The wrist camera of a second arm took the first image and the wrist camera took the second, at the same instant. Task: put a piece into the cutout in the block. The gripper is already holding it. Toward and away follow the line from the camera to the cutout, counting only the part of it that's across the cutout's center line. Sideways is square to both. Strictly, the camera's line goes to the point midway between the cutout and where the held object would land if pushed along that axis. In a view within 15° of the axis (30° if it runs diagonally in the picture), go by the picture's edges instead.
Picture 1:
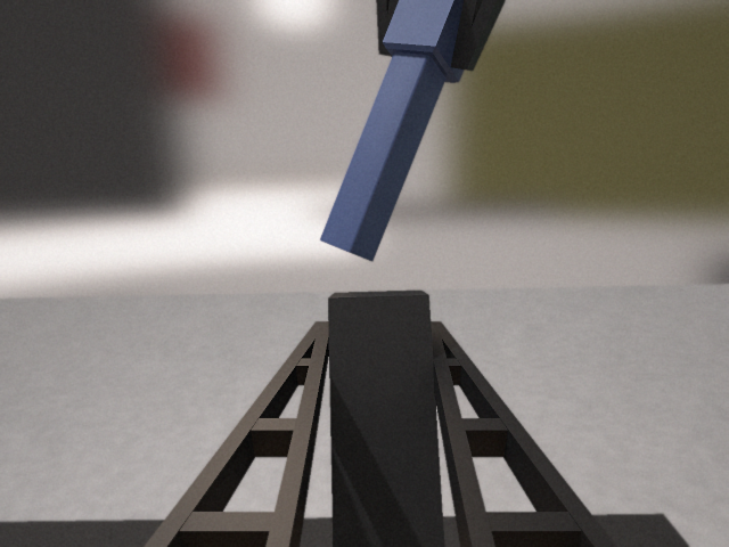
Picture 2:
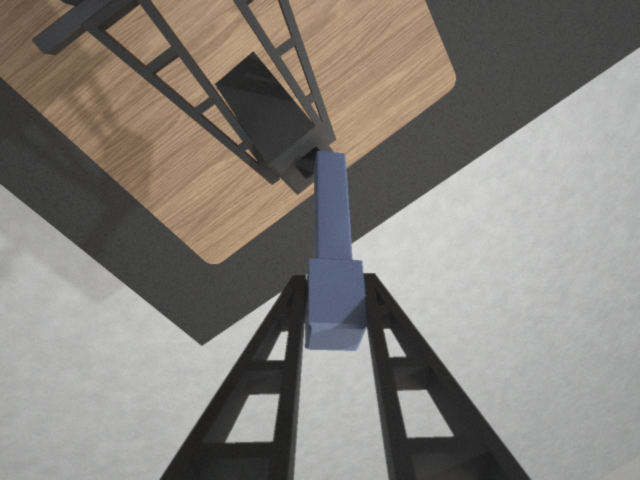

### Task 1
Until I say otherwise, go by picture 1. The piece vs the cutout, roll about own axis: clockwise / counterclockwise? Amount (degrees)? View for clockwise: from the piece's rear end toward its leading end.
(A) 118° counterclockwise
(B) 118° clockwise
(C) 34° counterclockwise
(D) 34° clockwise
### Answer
D
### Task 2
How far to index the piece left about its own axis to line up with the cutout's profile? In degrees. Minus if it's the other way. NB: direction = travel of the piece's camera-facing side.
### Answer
-34
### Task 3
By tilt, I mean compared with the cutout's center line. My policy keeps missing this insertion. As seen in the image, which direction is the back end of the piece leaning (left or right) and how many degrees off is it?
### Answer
Right, 24 degrees
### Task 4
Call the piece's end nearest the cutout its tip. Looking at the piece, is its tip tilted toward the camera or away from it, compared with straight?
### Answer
away
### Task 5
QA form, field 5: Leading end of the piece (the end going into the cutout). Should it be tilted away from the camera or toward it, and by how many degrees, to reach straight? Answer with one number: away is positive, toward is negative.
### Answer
-14°
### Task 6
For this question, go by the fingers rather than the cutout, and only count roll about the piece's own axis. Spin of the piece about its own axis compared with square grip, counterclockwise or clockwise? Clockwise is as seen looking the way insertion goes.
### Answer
clockwise
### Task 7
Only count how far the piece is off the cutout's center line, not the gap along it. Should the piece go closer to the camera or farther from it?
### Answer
Farther
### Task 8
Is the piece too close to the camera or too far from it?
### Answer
Too close
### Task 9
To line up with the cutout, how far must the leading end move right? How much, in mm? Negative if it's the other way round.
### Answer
6
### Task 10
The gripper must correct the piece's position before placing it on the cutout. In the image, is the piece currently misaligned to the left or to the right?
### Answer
To the left
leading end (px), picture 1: [346, 251]
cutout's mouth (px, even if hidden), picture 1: [369, 298]
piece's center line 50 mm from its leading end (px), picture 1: [416, 75]
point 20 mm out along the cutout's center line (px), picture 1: [366, 228]
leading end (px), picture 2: [329, 163]
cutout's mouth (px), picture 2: [311, 163]
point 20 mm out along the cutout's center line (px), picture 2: [333, 192]
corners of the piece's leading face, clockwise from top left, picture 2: [316, 150], [345, 153], [341, 175], [313, 173]
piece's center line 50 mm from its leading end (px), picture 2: [332, 265]
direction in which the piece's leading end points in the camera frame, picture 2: [-0.02, -0.78, 0.62]
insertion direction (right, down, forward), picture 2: [-0.47, -0.70, 0.53]
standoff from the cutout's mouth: 12 mm
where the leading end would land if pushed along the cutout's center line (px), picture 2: [315, 146]
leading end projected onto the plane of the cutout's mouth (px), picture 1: [347, 295]
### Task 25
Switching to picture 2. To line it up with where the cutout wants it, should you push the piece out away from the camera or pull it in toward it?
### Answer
Push out
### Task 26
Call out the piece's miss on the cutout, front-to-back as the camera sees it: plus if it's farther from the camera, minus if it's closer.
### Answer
-6 mm
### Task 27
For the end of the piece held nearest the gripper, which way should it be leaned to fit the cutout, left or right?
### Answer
right
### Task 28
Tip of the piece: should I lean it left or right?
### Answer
Left.
